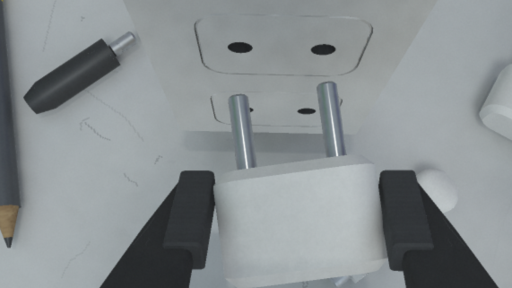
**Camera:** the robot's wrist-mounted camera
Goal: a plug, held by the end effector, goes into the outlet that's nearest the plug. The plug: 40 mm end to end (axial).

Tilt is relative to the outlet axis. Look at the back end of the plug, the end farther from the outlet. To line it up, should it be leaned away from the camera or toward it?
Toward it
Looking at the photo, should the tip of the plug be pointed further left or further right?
It should be pointed further right.
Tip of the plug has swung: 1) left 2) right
1
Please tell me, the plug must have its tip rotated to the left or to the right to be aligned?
To the right.
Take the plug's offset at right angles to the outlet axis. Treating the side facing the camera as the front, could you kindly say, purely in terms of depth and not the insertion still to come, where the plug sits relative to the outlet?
In front of it
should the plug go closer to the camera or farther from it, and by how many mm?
farther from the camera, 6.4 mm
